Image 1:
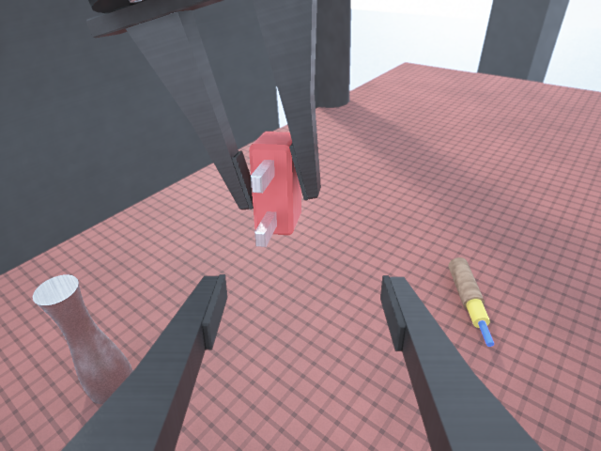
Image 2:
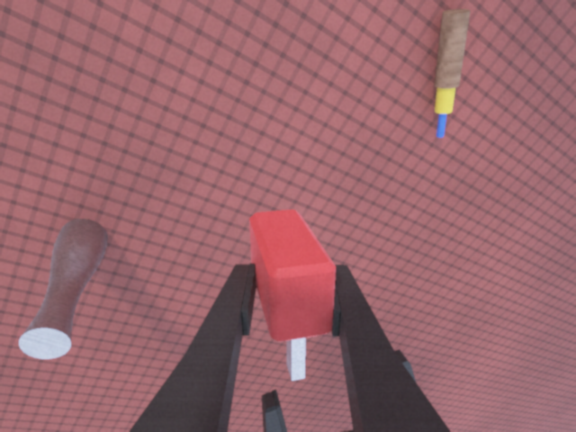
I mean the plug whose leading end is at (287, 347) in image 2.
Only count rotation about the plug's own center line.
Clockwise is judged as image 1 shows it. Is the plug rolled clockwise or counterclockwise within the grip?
clockwise
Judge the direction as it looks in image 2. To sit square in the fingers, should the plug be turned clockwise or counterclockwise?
clockwise
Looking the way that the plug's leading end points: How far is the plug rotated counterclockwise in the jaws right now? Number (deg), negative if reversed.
14
